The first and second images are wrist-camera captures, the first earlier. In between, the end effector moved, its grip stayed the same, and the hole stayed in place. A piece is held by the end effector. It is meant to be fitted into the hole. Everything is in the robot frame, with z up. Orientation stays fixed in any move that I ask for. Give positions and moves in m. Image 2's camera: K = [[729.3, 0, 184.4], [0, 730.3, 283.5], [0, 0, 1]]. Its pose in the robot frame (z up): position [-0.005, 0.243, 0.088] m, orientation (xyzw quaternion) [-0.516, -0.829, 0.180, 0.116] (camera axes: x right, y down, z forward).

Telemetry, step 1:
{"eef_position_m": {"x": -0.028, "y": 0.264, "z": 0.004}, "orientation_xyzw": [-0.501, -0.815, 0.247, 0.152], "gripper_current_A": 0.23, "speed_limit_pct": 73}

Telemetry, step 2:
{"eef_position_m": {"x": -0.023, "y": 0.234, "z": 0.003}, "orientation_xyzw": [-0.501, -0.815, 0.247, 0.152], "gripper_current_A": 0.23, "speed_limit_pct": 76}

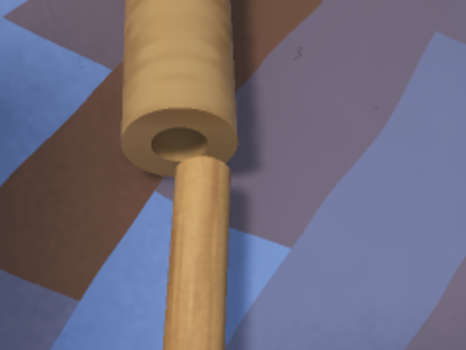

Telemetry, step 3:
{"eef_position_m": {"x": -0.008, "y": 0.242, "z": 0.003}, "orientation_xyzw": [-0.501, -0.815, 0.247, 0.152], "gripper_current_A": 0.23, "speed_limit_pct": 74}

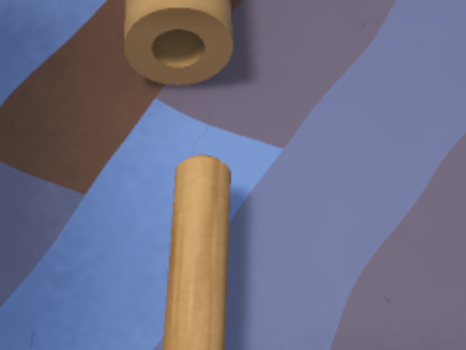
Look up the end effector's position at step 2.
{"x": -0.023, "y": 0.234, "z": 0.003}
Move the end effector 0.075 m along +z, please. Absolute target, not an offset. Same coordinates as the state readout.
{"x": -0.008, "y": 0.242, "z": 0.078}
